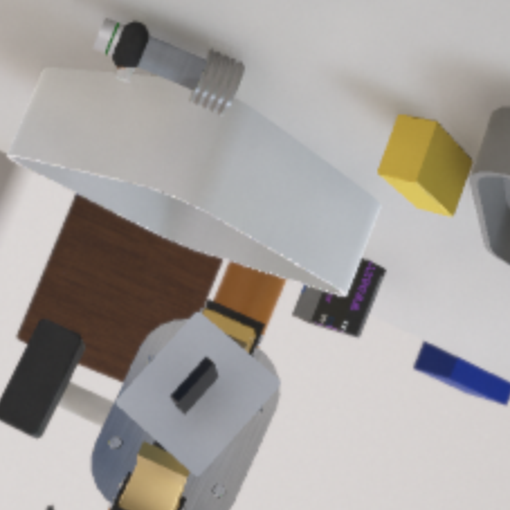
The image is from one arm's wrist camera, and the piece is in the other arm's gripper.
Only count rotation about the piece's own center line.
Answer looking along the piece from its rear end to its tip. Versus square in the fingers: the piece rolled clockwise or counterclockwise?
Counterclockwise
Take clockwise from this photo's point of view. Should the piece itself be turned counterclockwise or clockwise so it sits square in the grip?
Counterclockwise
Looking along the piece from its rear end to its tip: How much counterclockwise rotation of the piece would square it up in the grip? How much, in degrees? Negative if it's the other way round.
-18
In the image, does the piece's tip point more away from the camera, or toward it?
Toward
